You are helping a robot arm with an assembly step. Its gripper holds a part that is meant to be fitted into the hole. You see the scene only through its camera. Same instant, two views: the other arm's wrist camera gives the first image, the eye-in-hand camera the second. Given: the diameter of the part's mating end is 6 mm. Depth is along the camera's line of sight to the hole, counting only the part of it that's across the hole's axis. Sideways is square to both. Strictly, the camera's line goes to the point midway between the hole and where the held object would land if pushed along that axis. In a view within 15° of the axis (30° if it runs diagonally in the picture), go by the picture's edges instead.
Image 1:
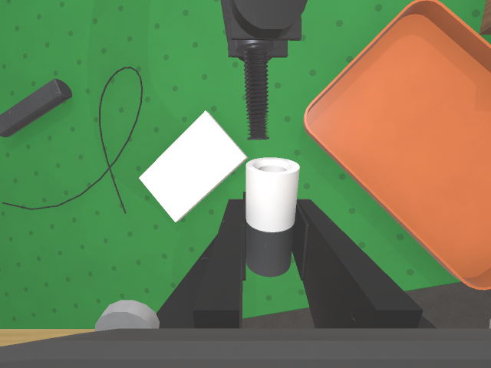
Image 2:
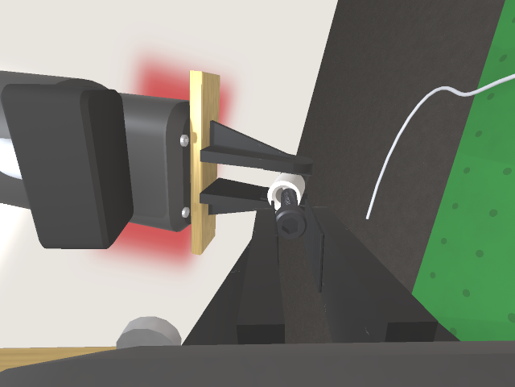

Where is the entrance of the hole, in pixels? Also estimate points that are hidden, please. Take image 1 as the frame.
[272, 165]

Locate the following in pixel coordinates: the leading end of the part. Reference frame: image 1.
[258, 139]

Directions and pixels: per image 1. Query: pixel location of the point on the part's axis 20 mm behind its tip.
[255, 54]

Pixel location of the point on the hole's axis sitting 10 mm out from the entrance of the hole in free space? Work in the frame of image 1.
[274, 125]

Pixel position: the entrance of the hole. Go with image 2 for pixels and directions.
[283, 197]

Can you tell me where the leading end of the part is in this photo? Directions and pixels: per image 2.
[288, 195]

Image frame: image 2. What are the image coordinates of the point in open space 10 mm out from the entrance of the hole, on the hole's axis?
[278, 206]

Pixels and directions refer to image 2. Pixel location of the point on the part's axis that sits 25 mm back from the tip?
[290, 223]

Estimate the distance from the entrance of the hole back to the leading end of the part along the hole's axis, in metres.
0.0061 m

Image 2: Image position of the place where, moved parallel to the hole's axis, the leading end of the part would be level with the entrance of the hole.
[291, 189]

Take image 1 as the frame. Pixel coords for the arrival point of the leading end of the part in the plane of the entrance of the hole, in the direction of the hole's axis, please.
[257, 161]

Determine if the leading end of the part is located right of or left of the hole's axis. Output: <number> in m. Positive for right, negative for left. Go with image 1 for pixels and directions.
-0.0039

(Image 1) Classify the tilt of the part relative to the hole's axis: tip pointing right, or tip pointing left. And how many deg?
Right, 3°

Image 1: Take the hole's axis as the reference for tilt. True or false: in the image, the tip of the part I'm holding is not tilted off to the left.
True

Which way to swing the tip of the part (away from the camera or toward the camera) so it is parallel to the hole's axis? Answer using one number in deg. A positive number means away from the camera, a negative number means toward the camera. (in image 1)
10

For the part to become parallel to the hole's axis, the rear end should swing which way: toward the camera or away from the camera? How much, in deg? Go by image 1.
Toward, 10°

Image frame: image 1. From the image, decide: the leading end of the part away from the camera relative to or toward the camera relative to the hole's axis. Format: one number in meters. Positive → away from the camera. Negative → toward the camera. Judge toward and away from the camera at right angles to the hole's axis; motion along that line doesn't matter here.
0.0024

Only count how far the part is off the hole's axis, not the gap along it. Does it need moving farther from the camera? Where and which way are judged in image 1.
No.
